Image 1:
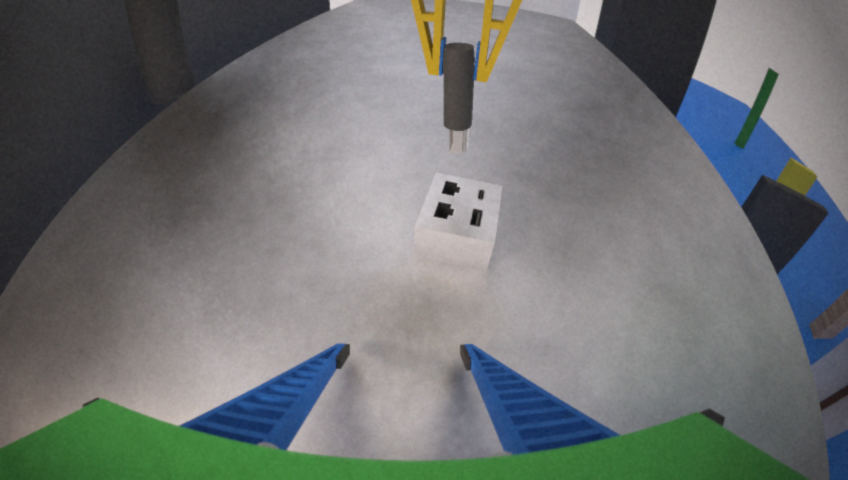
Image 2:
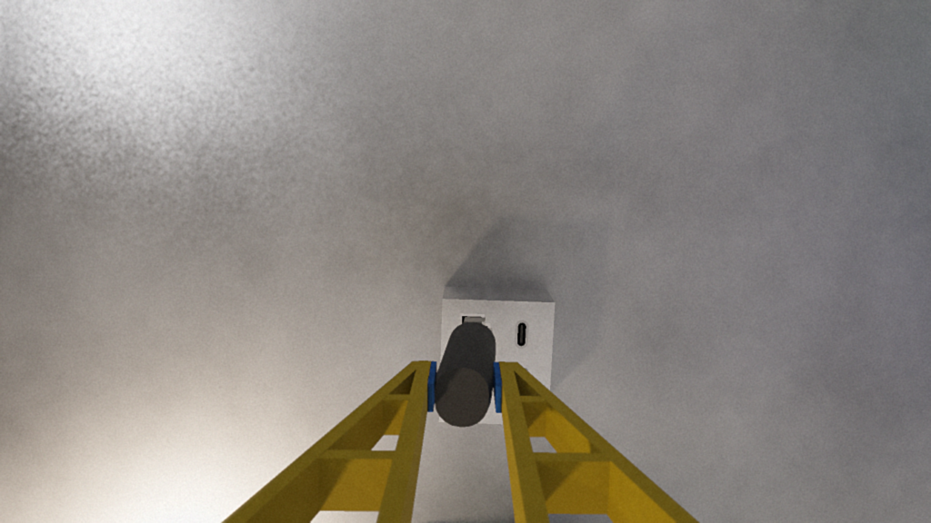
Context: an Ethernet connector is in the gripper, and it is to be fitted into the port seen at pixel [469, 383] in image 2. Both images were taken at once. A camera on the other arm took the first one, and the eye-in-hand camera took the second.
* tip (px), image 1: (457, 148)
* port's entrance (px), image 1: (442, 210)
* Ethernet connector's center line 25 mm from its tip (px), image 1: (458, 106)
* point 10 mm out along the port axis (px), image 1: (444, 195)
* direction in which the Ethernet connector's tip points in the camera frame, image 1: [0.04, 0.67, 0.74]
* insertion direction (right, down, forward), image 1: [-0.02, 0.66, 0.75]
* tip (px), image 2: (475, 334)
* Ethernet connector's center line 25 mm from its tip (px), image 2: (470, 357)
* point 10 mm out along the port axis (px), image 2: (469, 393)
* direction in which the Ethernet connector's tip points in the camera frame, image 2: [0.07, -0.16, 0.98]
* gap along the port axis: 23.4 mm
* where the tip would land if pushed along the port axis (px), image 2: (474, 316)
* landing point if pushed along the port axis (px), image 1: (453, 182)

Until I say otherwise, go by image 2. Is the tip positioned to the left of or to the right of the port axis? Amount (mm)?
right, 2.3 mm

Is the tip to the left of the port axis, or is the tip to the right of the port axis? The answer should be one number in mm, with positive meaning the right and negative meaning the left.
2.3

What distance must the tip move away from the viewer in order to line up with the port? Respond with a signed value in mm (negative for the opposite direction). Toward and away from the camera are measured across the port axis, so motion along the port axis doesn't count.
25.0

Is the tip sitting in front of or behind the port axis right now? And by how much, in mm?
in front, 25.0 mm
